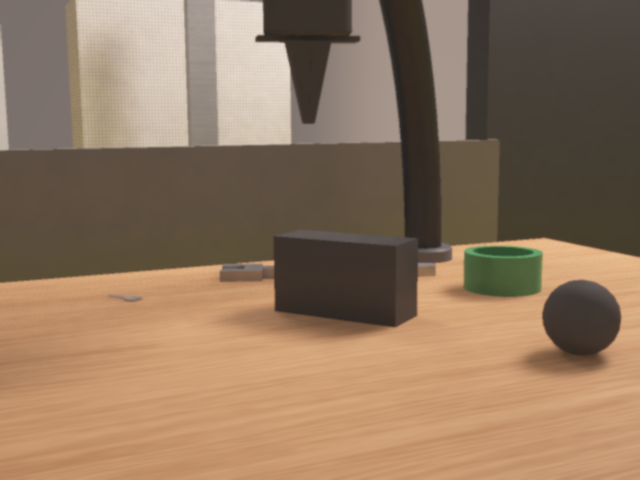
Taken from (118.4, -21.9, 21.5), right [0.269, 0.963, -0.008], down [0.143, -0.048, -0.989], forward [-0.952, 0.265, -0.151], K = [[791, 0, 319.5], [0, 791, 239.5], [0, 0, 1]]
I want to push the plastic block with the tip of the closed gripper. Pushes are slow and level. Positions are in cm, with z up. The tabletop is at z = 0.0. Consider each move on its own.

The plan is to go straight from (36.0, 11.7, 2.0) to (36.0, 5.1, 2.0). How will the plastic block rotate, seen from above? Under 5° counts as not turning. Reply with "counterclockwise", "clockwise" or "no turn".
clockwise

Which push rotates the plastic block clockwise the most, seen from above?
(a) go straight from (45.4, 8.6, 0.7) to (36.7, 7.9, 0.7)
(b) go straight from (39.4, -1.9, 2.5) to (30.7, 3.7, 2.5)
(b)

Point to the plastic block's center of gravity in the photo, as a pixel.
(344, 275)
